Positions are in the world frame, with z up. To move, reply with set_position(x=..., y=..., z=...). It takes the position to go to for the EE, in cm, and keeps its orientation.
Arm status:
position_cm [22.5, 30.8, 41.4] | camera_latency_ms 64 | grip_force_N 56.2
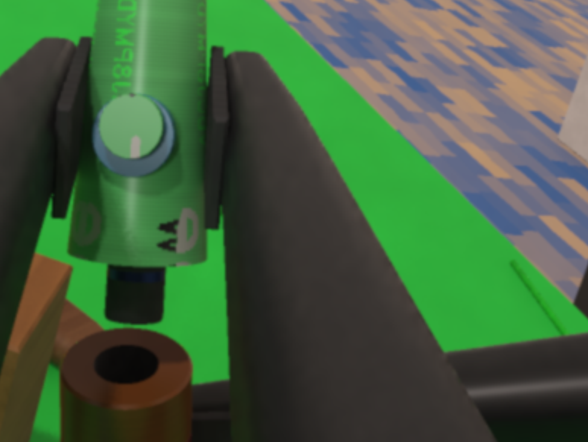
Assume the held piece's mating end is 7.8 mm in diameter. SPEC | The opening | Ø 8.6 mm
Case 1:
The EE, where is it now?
[22.5, 30.8, 41.4]
